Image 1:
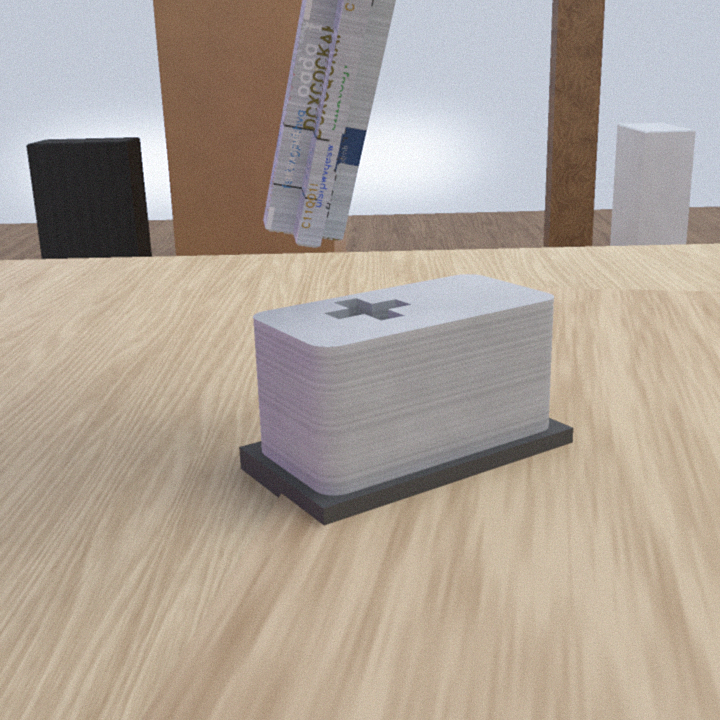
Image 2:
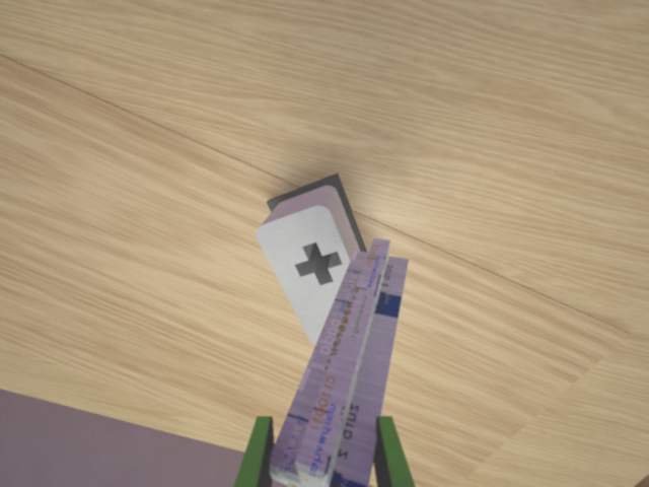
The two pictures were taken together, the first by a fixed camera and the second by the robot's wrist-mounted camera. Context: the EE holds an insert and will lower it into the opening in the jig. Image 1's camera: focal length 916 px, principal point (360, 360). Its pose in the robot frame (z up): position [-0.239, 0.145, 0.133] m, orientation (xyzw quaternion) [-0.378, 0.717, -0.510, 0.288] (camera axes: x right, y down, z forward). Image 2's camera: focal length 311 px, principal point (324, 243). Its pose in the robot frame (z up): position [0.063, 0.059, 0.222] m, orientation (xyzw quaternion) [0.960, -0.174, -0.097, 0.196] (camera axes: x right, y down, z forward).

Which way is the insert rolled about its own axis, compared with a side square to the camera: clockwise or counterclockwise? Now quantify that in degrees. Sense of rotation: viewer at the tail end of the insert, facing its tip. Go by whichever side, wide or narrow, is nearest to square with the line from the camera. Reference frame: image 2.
9.4° counterclockwise
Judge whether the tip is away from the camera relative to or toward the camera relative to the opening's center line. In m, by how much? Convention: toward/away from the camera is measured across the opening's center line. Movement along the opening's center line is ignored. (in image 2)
0.0185 m toward
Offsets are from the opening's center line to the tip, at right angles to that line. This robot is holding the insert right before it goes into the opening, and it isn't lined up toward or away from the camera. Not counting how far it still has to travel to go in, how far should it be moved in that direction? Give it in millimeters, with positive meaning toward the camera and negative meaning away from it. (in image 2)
-18.5 mm
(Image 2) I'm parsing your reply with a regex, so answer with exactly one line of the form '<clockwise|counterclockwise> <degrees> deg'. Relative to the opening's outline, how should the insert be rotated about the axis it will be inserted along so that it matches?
counterclockwise 21.7 deg
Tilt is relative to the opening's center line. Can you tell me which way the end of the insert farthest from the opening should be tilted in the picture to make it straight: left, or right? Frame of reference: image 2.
Right
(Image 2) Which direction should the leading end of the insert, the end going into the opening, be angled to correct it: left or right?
left
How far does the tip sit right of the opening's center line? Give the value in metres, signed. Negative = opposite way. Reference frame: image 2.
+0.0353
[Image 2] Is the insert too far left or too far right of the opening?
right
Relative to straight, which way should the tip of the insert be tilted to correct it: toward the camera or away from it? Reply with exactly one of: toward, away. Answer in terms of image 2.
away
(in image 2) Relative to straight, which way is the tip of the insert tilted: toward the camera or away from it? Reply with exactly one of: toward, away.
toward
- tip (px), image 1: (302, 232)
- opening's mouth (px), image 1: (368, 308)
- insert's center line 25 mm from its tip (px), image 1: (315, 165)
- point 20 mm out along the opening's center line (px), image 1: (366, 249)
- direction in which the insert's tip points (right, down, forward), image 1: [-0.21, 0.86, 0.45]
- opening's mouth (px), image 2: (318, 264)
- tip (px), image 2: (381, 259)
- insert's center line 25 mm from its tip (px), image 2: (371, 292)
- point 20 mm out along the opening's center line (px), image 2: (313, 281)
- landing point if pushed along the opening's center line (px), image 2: (379, 243)
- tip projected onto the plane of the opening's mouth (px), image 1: (305, 287)
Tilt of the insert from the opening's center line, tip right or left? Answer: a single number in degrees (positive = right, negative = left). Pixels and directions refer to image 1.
-13.5
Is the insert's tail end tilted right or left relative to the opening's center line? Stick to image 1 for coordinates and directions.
right
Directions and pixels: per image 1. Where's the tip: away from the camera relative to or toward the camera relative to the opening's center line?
away
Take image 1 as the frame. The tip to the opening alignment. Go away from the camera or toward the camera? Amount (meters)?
0.0334 m toward
